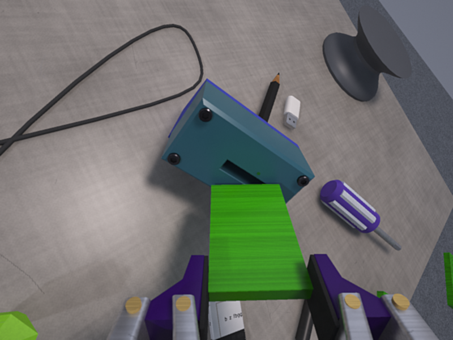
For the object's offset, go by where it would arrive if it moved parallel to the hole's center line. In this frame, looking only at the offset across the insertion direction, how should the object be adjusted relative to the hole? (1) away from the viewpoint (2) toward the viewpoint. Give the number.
2
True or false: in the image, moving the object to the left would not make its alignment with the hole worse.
False
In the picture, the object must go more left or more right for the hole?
More right
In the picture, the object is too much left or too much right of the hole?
Too much left
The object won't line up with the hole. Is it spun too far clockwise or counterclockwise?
It's spun 36° too far counterclockwise.
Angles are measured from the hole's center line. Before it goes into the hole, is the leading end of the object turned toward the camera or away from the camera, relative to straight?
toward
